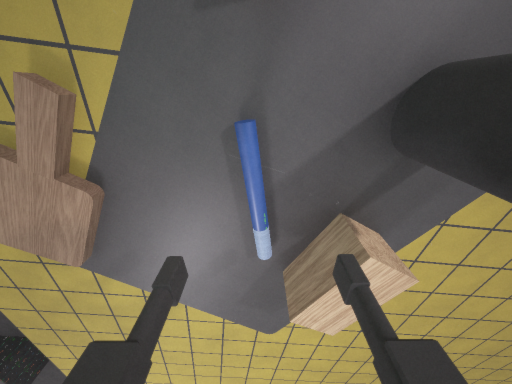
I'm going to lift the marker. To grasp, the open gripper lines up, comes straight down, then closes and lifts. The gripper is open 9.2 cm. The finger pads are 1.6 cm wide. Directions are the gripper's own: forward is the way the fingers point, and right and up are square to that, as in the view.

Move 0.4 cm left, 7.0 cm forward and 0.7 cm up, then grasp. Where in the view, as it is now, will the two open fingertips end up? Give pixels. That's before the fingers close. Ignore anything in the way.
[205, 198] and [304, 196]

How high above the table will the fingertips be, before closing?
0.6 cm

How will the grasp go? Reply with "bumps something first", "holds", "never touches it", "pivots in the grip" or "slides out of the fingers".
holds

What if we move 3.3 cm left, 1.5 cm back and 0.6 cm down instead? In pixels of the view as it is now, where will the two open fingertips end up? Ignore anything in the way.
[122, 296] and [284, 295]

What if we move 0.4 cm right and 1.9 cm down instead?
[197, 285] and [335, 283]

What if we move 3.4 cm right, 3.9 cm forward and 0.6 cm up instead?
[243, 219] and [360, 217]
